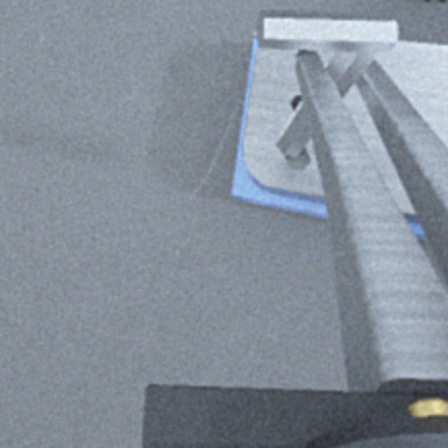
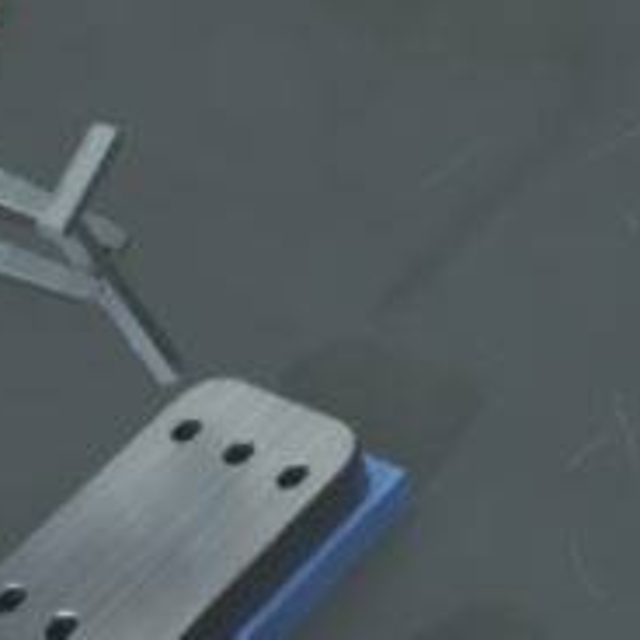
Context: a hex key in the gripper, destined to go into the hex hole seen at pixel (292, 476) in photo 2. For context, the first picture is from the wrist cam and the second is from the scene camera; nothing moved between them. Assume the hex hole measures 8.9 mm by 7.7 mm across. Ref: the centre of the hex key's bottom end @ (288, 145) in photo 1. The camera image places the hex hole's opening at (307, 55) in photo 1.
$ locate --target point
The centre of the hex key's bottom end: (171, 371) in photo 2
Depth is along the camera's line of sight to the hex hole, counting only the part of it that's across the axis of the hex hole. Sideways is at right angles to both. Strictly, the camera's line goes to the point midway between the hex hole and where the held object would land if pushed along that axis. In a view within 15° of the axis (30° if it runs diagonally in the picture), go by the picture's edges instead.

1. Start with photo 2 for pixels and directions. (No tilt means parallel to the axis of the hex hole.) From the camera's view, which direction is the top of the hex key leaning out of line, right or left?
Left
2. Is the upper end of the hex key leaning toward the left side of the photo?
Yes
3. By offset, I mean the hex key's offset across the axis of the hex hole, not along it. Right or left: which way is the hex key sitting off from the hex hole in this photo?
left
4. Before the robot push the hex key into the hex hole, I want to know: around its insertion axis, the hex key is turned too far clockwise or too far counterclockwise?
Too far counterclockwise
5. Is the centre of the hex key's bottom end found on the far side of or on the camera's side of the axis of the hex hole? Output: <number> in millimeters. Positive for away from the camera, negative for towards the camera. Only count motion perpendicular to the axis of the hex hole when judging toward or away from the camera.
36.9
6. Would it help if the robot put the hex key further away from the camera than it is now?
No
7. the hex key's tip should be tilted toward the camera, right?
yes
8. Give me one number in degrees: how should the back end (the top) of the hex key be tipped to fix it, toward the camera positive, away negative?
-14°
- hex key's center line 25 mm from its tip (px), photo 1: (310, 114)
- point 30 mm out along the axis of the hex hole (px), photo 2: (256, 384)
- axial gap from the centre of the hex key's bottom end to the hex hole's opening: 16.8 mm
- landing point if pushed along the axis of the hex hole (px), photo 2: (191, 421)
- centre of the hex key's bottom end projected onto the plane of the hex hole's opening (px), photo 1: (288, 158)
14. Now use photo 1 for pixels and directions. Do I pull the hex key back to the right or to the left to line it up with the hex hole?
right
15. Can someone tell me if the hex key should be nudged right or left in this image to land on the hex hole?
It should be nudged right.
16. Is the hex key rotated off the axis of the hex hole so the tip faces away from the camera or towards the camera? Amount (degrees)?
8° towards
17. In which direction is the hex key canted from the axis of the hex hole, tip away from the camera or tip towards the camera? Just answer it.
towards
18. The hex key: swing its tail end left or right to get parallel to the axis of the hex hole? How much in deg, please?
15° left
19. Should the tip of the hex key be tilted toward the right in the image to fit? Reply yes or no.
yes
